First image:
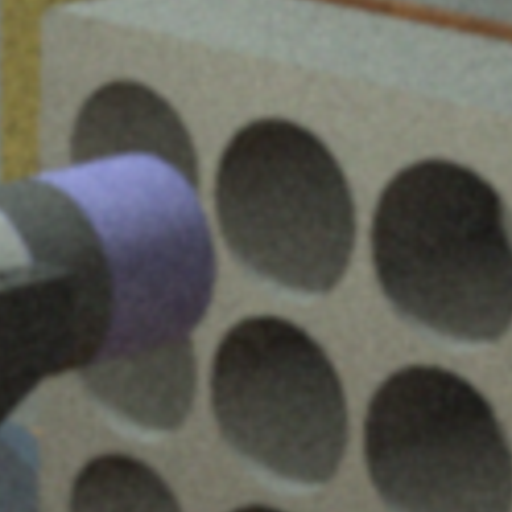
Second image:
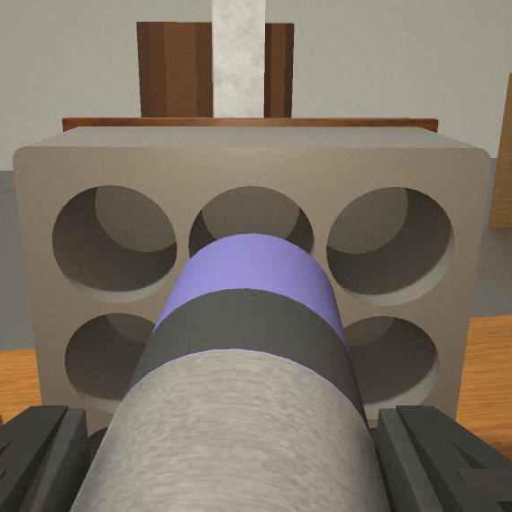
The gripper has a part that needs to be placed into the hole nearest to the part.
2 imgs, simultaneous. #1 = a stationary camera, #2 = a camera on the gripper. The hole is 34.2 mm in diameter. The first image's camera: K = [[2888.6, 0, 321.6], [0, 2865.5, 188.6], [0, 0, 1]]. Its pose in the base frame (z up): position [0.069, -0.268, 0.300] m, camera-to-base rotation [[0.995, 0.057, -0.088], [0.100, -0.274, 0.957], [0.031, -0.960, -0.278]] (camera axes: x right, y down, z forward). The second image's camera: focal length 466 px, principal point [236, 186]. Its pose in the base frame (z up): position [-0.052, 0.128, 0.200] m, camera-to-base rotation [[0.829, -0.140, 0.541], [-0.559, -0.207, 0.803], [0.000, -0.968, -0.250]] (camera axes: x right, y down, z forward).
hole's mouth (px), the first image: [283, 210]
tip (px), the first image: [151, 249]
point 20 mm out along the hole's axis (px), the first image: [206, 232]
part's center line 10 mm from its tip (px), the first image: [107, 260]
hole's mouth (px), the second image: [251, 247]
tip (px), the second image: [252, 310]
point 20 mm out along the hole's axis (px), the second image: [252, 279]
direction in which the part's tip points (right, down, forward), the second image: [0.08, -0.25, 0.97]
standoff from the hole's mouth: 33.8 mm
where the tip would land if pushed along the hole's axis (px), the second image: [251, 247]
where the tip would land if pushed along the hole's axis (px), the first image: [283, 210]
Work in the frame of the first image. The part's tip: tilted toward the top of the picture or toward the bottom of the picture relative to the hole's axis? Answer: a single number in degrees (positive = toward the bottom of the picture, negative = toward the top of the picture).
1
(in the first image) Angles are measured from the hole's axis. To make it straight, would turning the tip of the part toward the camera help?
No
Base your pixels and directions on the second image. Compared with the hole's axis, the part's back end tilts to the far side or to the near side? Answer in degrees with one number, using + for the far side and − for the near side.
0
